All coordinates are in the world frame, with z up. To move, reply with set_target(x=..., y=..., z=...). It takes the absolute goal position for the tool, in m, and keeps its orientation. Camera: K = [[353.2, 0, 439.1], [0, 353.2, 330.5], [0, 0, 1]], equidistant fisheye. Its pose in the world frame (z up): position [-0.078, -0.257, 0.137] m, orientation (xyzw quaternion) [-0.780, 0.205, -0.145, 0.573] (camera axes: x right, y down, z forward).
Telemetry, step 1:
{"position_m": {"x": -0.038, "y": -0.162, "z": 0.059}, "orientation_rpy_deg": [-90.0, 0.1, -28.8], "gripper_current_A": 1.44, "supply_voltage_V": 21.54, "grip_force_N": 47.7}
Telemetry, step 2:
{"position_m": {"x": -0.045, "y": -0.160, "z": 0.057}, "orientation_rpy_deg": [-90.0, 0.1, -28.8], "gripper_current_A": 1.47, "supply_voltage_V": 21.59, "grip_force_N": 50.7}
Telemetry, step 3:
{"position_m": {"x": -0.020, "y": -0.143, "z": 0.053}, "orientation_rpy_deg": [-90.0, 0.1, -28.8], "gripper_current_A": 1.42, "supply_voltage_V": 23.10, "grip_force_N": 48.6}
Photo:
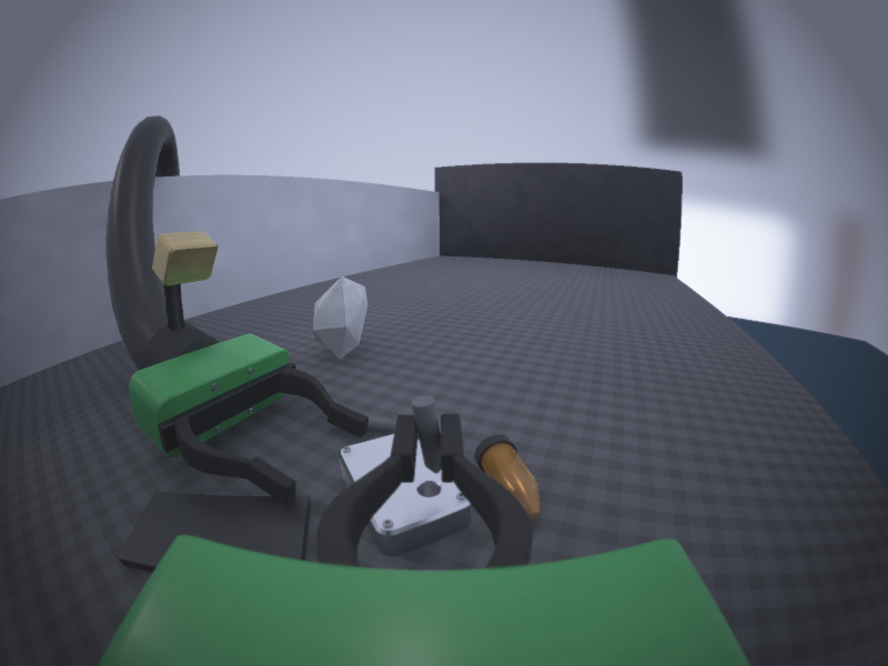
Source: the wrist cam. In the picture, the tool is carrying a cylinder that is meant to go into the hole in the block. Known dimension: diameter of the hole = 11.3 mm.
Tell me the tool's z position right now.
0.053
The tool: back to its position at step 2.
set_target(x=-0.045, y=-0.160, z=0.057)
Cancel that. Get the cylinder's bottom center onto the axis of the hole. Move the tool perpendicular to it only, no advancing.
set_target(x=-0.022, y=-0.138, z=0.053)
